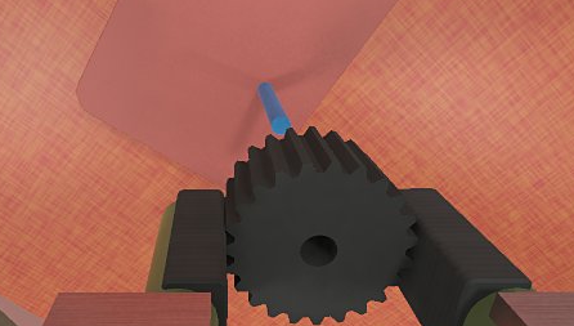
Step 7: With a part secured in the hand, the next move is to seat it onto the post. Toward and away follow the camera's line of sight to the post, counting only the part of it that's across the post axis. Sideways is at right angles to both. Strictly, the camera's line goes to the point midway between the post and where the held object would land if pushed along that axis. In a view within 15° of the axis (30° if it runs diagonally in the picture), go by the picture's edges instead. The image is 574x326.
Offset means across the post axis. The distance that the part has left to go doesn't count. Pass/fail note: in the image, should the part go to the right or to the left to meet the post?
To the right

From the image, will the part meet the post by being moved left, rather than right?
No

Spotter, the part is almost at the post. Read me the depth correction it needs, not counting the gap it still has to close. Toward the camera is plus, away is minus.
+2.4 mm

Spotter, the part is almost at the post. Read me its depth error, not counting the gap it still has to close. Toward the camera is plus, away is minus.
-2.4 mm

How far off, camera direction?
2.4 mm too far from the camera.

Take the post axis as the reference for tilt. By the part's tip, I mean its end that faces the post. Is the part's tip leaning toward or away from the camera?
It's leaning away from the camera.

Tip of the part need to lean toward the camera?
Yes

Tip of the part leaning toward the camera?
No
